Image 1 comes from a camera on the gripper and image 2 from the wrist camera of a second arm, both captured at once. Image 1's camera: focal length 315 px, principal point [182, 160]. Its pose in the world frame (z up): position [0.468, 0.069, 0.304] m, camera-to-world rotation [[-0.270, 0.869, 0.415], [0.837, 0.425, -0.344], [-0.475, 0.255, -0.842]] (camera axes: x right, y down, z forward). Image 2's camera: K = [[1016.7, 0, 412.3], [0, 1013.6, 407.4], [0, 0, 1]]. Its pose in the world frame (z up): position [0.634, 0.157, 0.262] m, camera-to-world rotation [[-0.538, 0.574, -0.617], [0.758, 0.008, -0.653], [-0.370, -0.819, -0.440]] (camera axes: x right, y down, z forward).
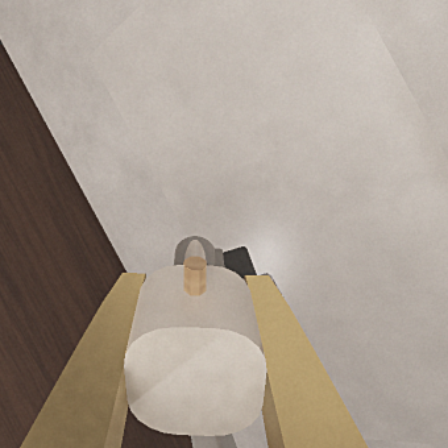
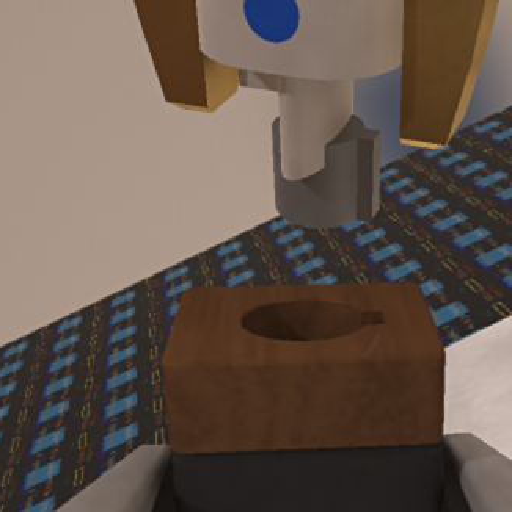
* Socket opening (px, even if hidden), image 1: [223, 338]
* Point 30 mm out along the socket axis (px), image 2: [295, 47]
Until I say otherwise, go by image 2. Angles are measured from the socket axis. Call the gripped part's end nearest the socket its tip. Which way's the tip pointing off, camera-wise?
Away from the camera.
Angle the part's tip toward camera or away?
toward
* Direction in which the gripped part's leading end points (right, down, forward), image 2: [-0.04, 0.78, 0.62]
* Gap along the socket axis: 4.9 mm
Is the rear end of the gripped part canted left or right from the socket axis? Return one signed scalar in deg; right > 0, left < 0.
0
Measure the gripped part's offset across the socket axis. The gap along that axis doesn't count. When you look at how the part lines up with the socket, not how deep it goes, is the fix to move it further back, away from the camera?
No
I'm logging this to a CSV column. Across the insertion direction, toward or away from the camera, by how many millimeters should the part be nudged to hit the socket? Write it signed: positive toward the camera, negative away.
33.4
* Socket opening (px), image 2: [304, 318]
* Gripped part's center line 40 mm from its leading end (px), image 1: [194, 376]
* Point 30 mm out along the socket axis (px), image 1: [223, 420]
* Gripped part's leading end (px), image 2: [319, 208]
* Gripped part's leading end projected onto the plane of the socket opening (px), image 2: [320, 240]
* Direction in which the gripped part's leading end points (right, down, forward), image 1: [0.04, -0.34, 0.94]
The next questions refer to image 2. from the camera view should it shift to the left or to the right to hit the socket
to the left
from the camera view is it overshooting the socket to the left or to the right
to the right
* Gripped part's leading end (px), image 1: [195, 252]
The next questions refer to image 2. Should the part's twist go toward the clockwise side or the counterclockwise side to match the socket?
counterclockwise
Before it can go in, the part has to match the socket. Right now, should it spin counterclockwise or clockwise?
counterclockwise
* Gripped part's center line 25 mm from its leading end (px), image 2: [316, 34]
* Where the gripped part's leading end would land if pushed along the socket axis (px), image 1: [196, 246]
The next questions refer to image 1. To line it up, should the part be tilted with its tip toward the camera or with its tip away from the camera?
Tilt it 13° with its tip away from the camera.
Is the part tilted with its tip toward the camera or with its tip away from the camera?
It's tilted 13° with its tip toward the camera.
